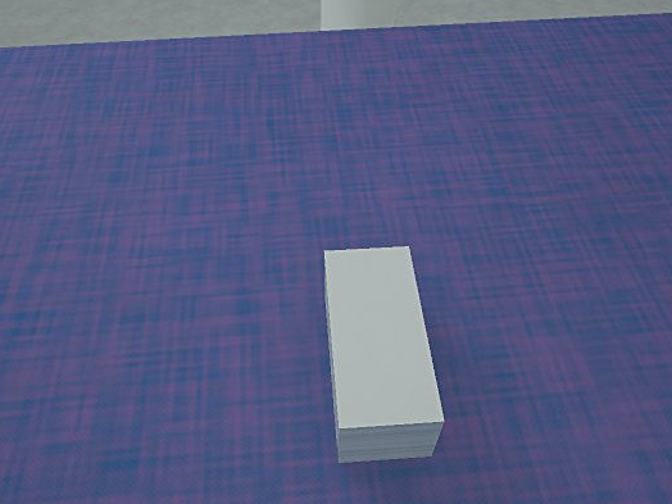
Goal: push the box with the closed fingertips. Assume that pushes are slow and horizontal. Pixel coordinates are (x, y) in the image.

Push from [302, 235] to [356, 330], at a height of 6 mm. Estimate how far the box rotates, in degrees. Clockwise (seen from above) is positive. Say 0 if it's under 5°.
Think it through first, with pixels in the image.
In the image, it goes mostly down.
The center of mass is at [375, 349]. Projected to the push's height, it's at [374, 360].
The push's line passes through the center of mass.
Pushing down, through the center of mass, slides it with almost no turn.
Answer: 0
